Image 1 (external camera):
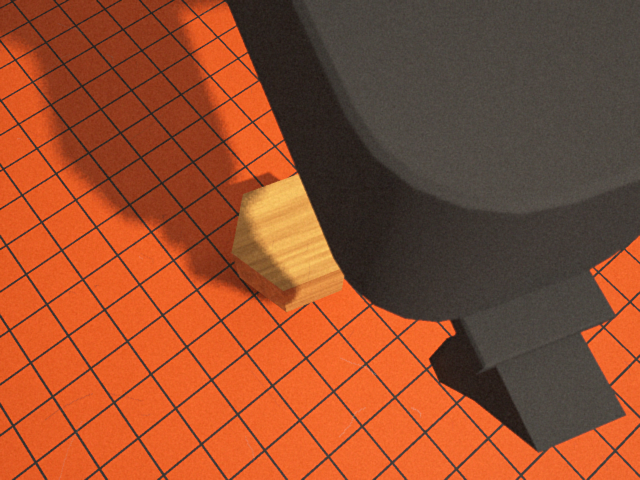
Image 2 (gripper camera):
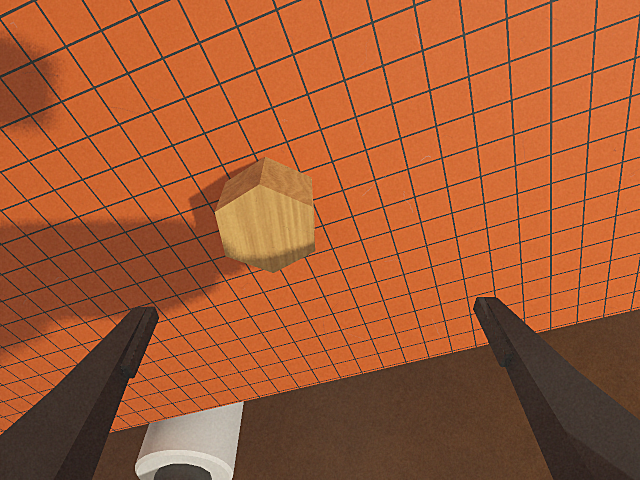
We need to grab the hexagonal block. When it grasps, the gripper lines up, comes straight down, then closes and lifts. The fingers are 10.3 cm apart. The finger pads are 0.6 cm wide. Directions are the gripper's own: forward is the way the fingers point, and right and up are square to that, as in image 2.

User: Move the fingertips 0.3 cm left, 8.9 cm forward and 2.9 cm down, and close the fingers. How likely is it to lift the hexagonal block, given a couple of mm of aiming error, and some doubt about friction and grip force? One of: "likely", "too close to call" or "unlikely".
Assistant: too close to call

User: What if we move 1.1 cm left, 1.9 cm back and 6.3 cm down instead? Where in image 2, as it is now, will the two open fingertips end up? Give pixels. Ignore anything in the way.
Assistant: [156, 465] and [426, 456]

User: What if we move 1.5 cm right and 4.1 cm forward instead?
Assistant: [226, 236] and [475, 229]
